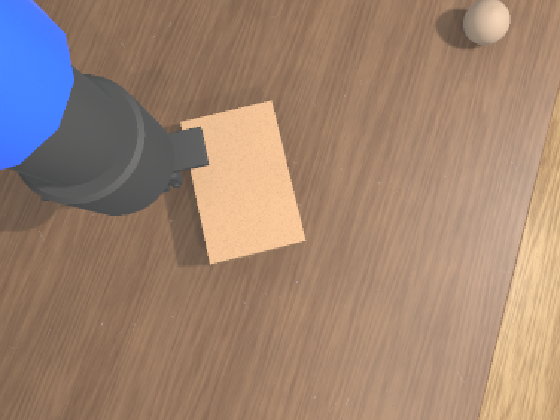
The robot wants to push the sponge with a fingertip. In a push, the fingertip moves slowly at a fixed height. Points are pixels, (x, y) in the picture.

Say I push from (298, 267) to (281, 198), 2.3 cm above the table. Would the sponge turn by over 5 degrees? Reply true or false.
true
